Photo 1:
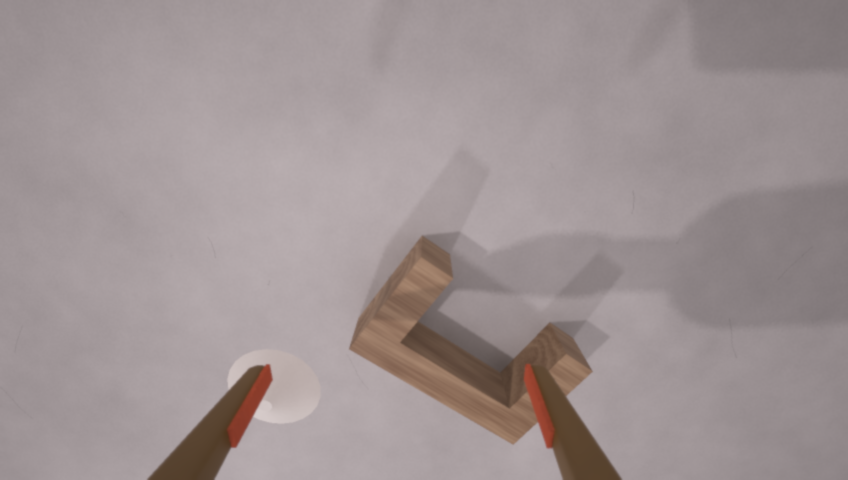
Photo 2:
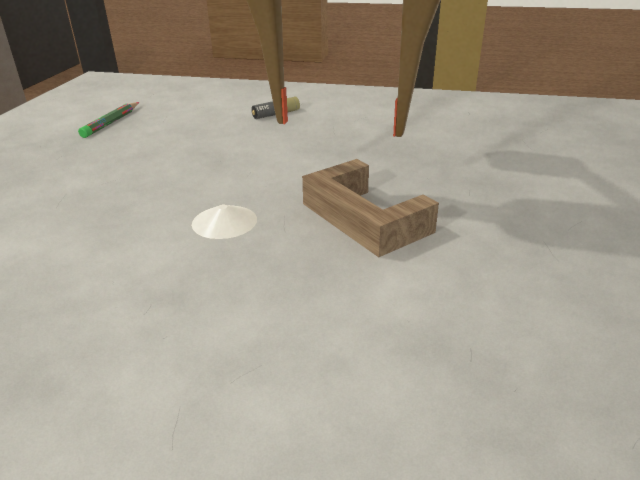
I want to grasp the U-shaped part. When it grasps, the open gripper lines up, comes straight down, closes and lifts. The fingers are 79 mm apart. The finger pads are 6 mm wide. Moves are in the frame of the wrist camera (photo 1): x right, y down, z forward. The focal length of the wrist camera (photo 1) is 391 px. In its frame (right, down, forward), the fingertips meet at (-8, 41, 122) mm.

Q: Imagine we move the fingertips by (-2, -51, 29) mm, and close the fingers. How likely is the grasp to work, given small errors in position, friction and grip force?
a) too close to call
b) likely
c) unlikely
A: c
